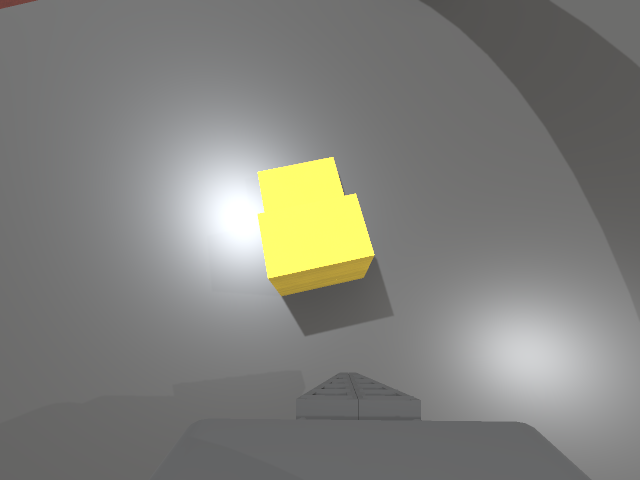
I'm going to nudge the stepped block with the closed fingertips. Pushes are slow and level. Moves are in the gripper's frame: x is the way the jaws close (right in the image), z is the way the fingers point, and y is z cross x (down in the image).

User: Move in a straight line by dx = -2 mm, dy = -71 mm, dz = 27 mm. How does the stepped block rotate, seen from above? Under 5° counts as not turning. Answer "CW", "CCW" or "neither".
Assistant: CCW

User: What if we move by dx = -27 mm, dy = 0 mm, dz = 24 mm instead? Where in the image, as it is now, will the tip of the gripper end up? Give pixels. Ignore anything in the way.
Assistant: [294, 360]

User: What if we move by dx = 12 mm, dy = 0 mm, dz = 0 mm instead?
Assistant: [374, 382]

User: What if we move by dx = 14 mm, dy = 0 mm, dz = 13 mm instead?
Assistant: [374, 370]
